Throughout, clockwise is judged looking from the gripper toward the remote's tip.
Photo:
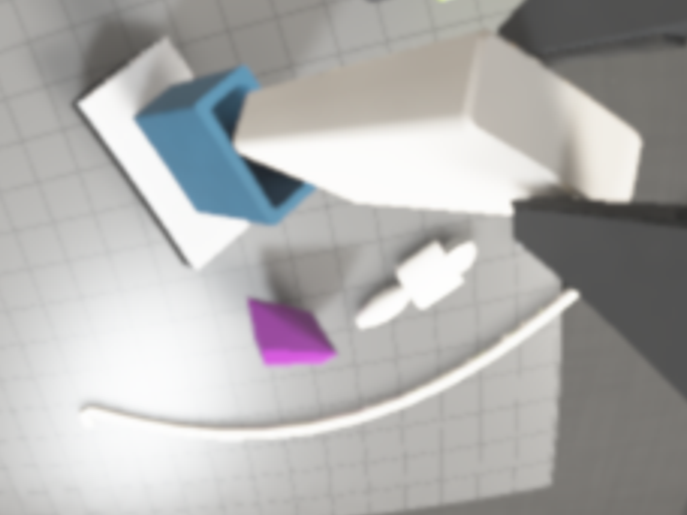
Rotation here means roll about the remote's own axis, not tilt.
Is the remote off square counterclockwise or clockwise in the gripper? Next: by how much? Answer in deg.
24° clockwise
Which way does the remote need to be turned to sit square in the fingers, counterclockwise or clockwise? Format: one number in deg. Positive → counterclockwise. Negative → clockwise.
24
